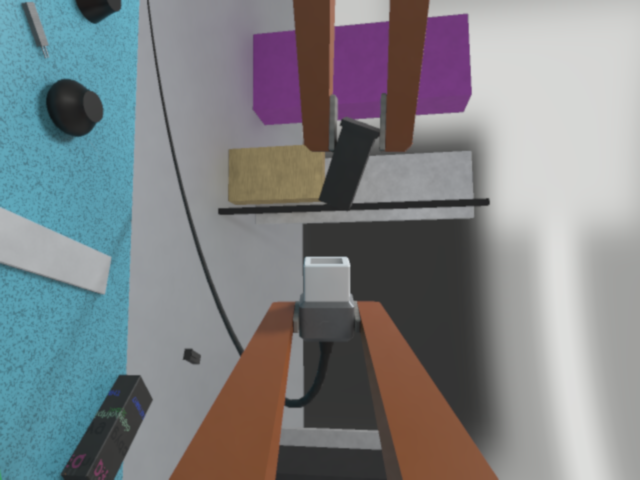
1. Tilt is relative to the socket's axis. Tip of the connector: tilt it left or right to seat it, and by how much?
Right by 17.6°
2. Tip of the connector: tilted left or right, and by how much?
Left by 17.6°
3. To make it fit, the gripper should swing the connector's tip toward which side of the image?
Right
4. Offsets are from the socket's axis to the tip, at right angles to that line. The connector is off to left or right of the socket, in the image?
Right
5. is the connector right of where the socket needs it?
yes
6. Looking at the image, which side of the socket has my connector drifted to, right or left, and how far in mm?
Right, 2.6 mm
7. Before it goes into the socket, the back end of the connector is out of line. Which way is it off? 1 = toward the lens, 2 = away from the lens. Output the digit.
1
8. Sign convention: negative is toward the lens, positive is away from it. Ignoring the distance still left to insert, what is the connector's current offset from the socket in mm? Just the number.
3.7
